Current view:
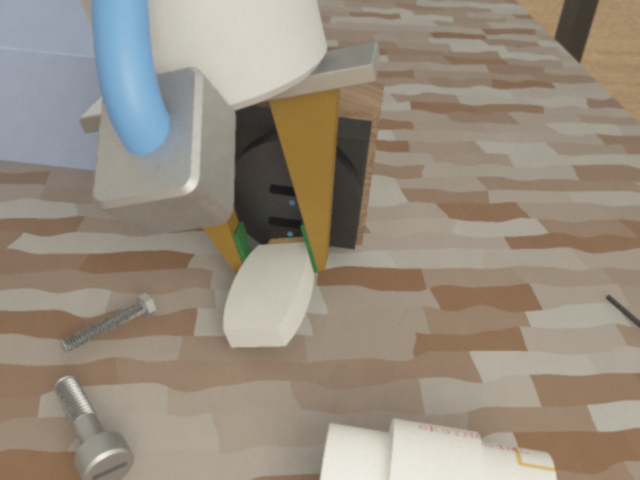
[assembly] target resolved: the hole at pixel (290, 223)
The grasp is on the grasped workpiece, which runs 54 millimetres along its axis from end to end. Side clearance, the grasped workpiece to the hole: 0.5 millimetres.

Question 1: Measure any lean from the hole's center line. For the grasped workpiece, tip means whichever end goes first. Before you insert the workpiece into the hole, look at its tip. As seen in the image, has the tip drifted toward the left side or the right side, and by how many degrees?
The right side, 2.6 degrees
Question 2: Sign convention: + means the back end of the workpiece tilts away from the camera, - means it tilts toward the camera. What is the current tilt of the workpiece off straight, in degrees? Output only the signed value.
+5.2
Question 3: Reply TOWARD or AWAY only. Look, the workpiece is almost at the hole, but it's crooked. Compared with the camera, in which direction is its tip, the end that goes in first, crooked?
TOWARD
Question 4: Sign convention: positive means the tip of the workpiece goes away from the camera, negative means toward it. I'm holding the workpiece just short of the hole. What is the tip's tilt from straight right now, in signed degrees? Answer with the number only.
-5.2
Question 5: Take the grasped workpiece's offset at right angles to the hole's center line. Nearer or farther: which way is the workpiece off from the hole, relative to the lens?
Farther
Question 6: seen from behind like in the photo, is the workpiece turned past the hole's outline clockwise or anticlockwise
anticlockwise
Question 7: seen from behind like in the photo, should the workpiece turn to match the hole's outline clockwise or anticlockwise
clockwise
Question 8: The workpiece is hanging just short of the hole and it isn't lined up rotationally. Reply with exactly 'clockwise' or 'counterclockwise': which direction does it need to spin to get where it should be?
clockwise
